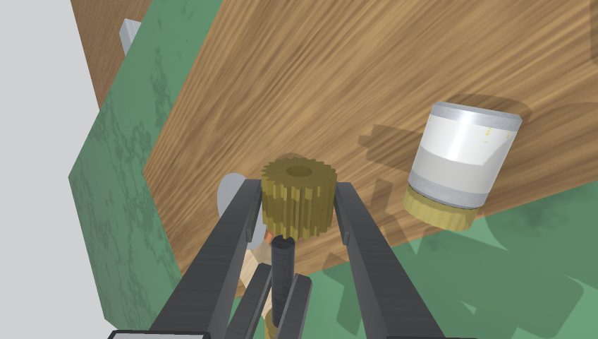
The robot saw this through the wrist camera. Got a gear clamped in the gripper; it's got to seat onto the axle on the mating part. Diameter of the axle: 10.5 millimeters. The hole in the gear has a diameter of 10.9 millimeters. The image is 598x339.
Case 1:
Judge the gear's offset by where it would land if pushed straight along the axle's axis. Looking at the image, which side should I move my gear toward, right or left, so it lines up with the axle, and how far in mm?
Left, 6 mm
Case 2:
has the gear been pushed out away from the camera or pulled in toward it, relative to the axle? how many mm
pushed out away from the camera, 6 mm
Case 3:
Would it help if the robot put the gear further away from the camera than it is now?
No
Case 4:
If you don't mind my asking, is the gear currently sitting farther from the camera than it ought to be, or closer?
farther
